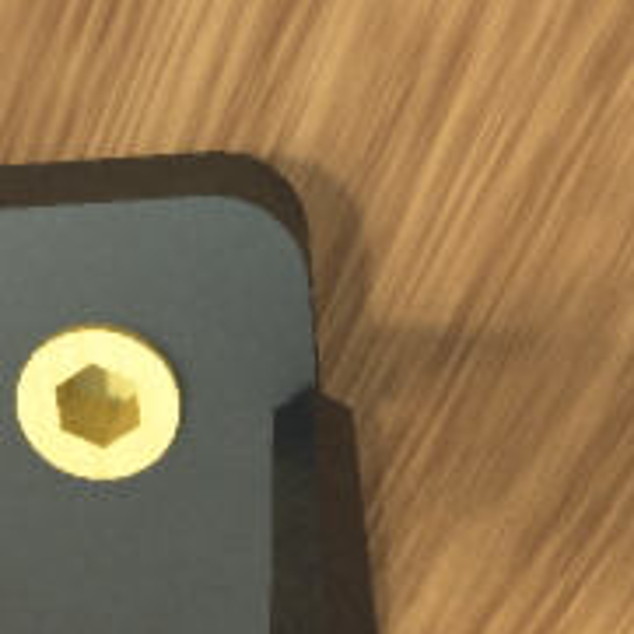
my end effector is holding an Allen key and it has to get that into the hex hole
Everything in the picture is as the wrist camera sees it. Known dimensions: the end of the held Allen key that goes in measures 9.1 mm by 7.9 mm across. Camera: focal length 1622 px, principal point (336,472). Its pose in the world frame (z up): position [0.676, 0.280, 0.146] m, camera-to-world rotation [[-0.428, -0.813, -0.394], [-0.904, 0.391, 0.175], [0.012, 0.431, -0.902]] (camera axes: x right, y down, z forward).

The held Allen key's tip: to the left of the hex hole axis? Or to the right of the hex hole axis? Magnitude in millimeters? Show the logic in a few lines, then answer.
Tip at (312,428), hex hole at (98,406)
Gap along the axis ≈ 1.6 mm
Pushed straight in, it lands at (312,422)
Its miss has a component of 214.5 px right
Scale that way ≈ 10.01 px/mm
Offset = 214.5 / 10.01 = 21.4 mm
So: right, 21.4 mm

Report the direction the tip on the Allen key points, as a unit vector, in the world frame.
[-0.02, 0.03, -1.00]

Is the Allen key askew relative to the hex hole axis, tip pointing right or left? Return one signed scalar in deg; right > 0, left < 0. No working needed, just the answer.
-1

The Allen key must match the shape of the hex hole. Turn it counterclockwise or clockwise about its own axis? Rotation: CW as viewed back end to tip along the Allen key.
counterclockwise

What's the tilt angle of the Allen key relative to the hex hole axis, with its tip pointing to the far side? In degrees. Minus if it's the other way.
+2

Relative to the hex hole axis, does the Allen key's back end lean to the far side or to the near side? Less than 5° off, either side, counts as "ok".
ok

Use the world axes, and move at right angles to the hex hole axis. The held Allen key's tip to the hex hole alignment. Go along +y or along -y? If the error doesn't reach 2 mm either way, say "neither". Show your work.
Move right ≈ -21.4 mm, along [-0.58, -0.82, 0.00]
Move to the far side ≈ 1.9 mm, along [-0.82, 0.58, 0.00]
y: -21.4 × -0.82 + 1.9 × 0.58 = 18.6 mm
So: +y

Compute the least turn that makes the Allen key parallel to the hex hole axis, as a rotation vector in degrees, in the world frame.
[-2, -1, 0]

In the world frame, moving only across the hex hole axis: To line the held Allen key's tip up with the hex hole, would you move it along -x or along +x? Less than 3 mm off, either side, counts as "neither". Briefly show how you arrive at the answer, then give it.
Move right ≈ -21.4 mm, along [-0.58, -0.82, 0.00]
Move to the far side ≈ 1.9 mm, along [-0.82, 0.58, 0.00]
x: -21.4 × -0.58 + 1.9 × -0.82 = 10.9 mm
So: +x

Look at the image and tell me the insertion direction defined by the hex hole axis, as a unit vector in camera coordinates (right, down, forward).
[-0.01, -0.43, 0.90]

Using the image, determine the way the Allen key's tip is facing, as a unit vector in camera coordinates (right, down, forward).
[-0.03, -0.40, 0.92]

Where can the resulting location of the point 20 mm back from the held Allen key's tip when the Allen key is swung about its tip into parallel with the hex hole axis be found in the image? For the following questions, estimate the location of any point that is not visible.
(312,520)
